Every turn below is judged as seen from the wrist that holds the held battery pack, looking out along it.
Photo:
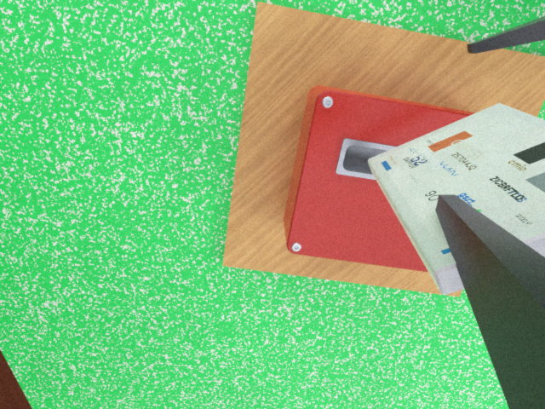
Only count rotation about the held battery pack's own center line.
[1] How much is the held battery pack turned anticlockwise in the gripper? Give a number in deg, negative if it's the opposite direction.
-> +26

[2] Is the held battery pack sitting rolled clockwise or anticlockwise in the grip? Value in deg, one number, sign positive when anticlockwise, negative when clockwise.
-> +26
